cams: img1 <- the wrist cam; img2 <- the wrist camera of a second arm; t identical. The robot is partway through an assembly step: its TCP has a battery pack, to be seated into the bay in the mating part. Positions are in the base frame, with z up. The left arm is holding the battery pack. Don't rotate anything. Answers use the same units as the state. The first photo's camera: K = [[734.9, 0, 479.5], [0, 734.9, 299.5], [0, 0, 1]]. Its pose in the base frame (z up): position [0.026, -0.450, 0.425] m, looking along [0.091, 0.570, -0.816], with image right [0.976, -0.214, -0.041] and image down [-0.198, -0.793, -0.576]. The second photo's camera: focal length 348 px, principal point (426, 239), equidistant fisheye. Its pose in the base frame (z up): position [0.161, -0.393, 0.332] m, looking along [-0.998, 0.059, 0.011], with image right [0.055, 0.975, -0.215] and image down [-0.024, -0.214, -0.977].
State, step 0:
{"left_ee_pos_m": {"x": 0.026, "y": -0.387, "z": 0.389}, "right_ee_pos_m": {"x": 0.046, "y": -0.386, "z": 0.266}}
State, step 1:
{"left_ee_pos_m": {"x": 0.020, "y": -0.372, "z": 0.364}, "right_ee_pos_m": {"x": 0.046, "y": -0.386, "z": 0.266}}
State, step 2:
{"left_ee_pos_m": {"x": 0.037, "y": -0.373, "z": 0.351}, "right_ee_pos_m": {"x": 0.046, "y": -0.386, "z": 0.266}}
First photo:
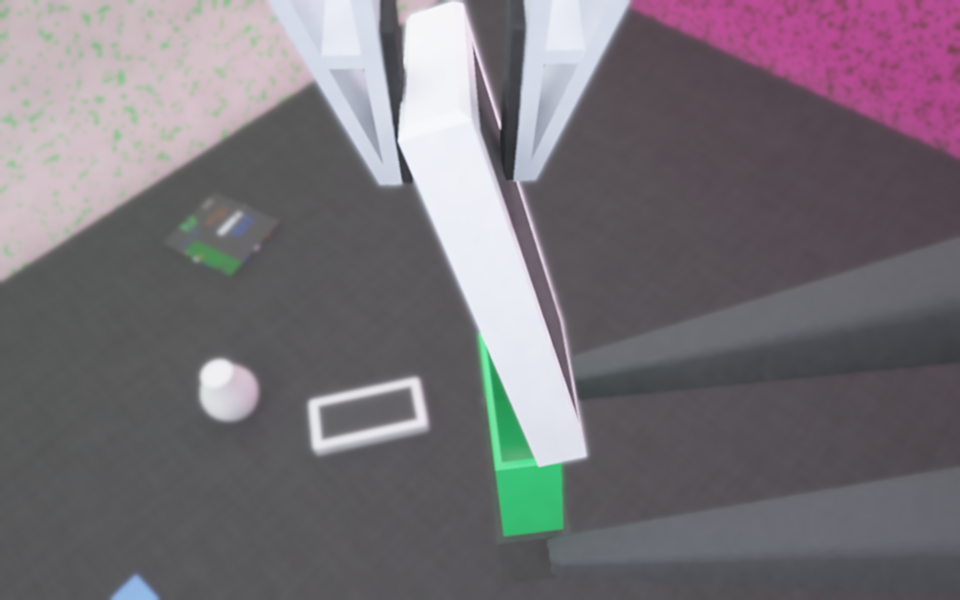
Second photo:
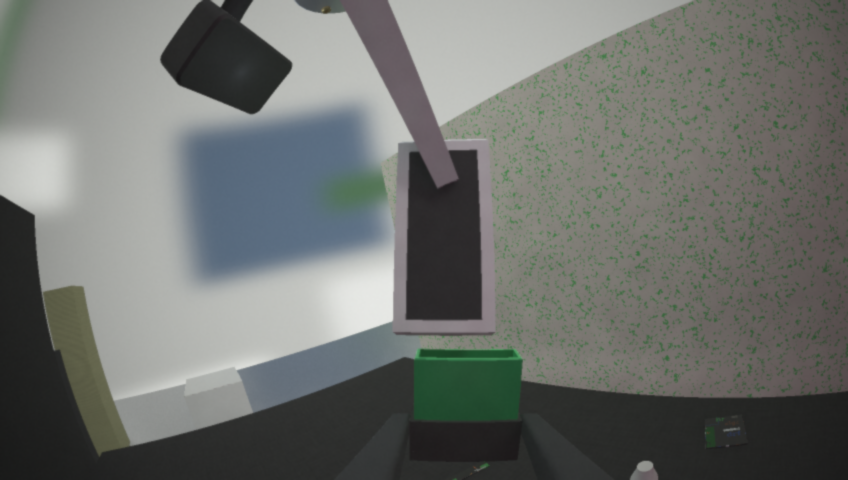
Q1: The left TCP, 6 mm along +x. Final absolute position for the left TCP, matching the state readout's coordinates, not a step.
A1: {"x": 0.043, "y": -0.373, "z": 0.351}
